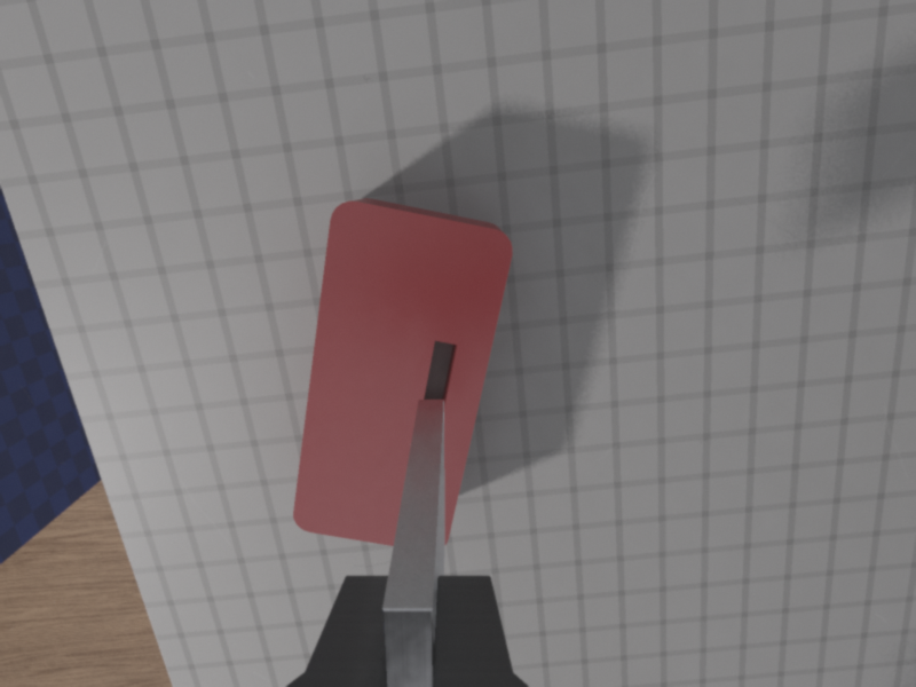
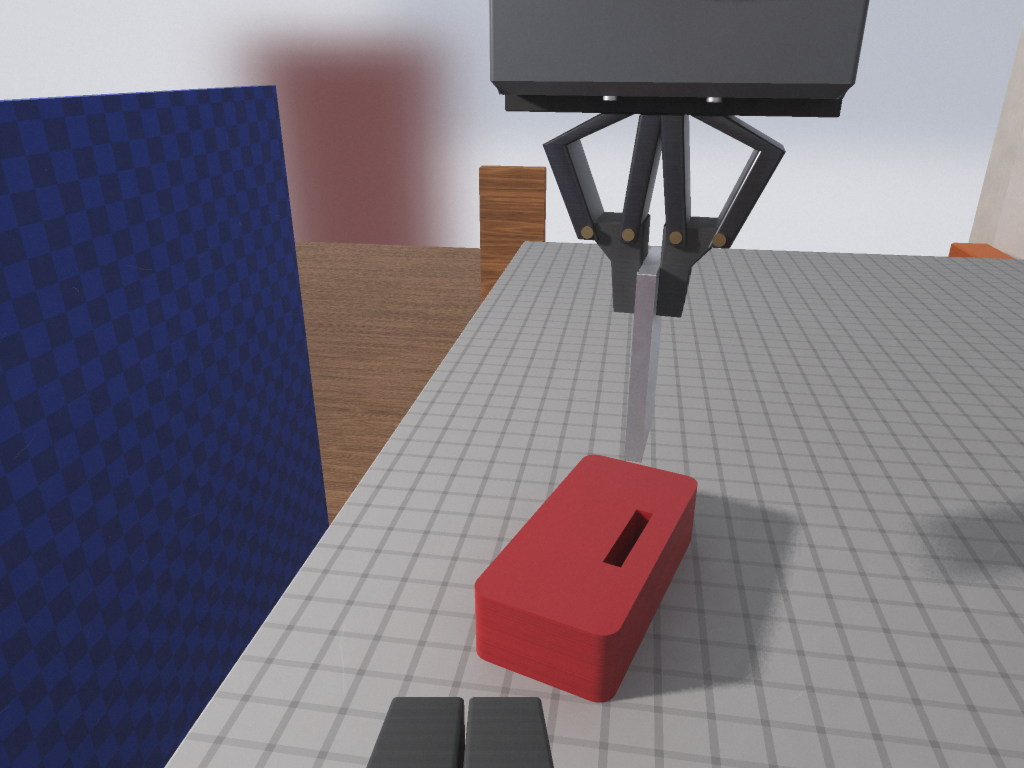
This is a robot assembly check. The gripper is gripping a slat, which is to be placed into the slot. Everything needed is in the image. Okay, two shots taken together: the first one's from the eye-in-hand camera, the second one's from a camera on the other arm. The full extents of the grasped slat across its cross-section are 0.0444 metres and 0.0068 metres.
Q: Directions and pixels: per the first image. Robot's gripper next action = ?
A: Turn the slat 11 degrees clockwise, as seen from its back end. Move the slat 1 mm left. Then guide it straight in.
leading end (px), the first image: (432, 472)
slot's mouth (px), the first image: (434, 400)
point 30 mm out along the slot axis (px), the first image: (431, 437)
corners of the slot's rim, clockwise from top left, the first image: (434, 340), (457, 344), (434, 457), (413, 453)
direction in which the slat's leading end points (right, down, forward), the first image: [0.00, -0.29, 0.96]
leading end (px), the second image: (639, 436)
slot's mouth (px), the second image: (629, 536)
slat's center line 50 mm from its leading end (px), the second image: (648, 324)
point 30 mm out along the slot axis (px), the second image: (633, 479)
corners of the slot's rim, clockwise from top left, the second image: (636, 509), (653, 513), (620, 567), (602, 562)
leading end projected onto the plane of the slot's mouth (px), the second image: (631, 537)
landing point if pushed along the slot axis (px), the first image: (438, 402)
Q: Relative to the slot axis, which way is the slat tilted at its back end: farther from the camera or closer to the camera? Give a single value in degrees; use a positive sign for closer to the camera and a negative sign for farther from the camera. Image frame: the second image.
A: 0
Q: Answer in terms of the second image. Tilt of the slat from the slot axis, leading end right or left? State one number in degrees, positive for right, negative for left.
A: 0
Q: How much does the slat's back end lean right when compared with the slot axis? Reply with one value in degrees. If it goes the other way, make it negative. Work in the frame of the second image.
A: 0
